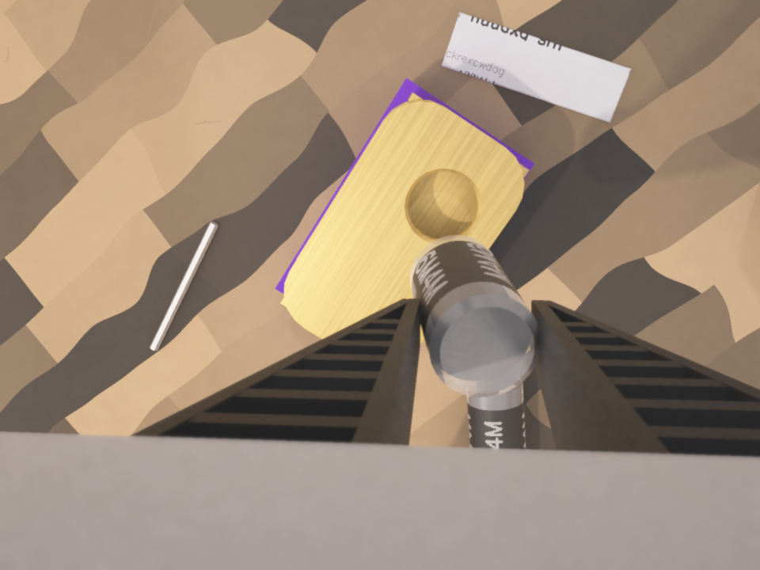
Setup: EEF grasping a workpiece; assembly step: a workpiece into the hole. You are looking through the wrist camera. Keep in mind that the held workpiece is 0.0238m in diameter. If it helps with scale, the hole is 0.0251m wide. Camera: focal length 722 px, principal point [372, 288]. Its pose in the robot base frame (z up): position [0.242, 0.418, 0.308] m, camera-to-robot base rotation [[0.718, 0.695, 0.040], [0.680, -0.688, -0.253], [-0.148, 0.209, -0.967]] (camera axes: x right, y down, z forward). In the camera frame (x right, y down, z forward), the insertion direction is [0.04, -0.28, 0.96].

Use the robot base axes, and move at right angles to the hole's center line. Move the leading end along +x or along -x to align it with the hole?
-x
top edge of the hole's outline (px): [444, 171]
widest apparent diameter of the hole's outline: 71 px
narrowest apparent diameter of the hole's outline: 69 px
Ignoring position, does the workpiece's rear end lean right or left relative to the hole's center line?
right
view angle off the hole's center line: 10 degrees
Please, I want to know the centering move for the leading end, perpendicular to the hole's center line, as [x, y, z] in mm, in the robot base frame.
[-4.2, 5.6, 0.4]
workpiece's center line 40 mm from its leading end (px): [480, 335]
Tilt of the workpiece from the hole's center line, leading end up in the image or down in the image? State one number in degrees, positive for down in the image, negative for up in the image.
-4
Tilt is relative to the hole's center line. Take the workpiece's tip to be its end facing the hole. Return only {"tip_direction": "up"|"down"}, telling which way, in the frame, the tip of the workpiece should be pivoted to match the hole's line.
{"tip_direction": "down"}
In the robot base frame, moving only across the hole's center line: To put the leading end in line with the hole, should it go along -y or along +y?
+y
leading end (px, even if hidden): [453, 275]
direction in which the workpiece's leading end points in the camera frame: [-0.04, -0.34, 0.94]
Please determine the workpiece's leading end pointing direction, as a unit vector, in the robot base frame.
[-0.23, -0.03, -0.97]
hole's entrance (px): [443, 207]
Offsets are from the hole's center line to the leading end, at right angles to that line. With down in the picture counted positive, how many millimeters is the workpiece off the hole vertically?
7.0 mm
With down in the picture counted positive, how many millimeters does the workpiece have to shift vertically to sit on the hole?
-7.0 mm
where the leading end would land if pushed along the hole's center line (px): [440, 226]
